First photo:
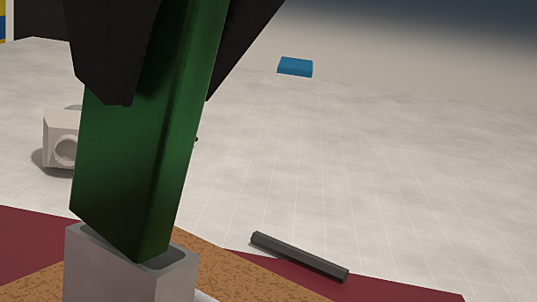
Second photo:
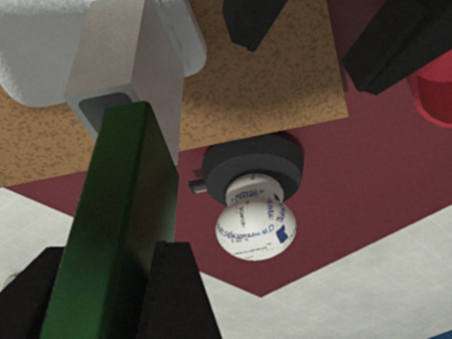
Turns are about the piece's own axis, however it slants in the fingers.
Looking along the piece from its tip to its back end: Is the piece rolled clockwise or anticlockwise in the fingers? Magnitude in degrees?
Clockwise, 10°

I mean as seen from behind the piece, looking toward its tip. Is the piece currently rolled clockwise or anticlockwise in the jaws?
Anticlockwise
